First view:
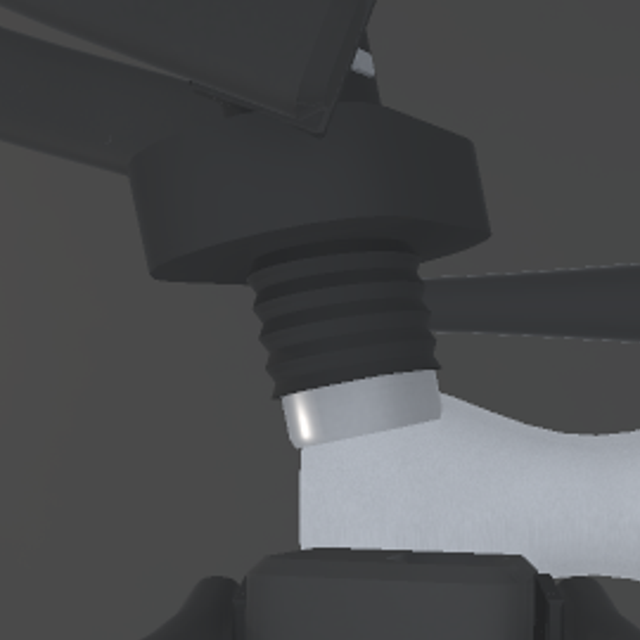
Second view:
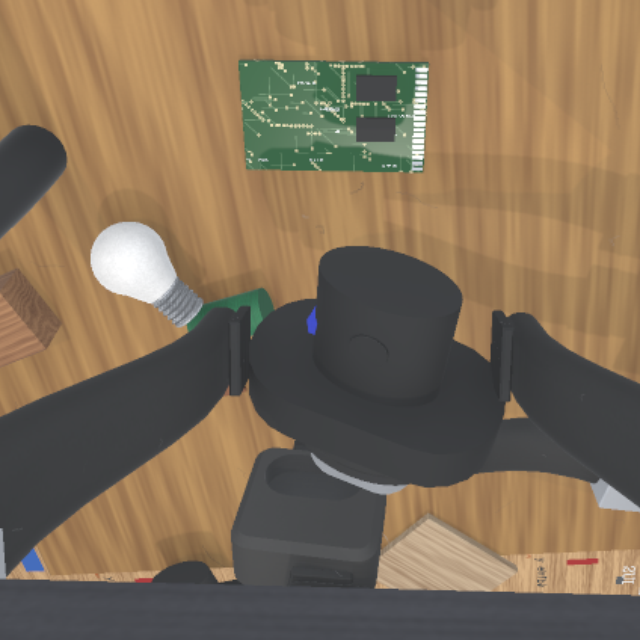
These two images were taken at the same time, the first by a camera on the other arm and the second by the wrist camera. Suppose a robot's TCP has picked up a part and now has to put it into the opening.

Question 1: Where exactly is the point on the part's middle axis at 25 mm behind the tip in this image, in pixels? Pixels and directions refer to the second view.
(371, 398)

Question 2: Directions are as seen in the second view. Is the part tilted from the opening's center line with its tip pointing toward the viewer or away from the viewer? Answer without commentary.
away

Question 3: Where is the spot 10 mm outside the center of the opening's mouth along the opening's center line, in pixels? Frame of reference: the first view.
(451, 485)

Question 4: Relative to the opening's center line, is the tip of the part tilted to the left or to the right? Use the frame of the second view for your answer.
left

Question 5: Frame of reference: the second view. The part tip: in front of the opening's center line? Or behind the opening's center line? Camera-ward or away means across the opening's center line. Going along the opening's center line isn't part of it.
in front

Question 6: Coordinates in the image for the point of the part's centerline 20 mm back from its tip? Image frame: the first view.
(339, 279)

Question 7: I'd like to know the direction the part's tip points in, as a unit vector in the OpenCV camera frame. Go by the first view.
[0.20, 0.98, 0.07]

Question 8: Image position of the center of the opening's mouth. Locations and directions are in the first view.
(449, 557)

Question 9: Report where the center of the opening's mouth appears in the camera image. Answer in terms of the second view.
(314, 476)

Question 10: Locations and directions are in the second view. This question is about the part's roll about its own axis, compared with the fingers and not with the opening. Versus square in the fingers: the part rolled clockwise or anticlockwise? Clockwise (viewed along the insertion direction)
clockwise

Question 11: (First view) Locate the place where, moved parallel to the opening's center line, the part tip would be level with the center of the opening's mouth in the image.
(366, 560)

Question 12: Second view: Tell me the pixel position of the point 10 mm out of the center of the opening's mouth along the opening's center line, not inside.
(313, 448)

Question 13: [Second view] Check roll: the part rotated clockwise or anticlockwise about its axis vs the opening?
clockwise

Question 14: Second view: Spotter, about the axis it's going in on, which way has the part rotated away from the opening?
Clockwise

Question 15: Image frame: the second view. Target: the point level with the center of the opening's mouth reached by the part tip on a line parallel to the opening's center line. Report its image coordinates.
(360, 507)

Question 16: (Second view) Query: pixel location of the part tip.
(361, 460)

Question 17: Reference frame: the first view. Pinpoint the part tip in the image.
(370, 433)

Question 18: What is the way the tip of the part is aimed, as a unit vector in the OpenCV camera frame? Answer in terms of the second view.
[-0.08, 0.73, 0.67]

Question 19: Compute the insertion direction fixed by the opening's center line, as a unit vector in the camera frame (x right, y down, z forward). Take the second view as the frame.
[-0.02, 0.87, 0.49]

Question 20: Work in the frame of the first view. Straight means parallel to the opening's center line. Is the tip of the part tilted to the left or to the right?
The tip is tilted to the right.

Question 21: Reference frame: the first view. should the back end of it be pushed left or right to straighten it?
right

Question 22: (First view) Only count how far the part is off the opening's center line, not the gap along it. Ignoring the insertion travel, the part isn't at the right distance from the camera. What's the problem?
It's too close to the camera.

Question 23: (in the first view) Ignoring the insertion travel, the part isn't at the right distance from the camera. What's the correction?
Move it farther from the camera.
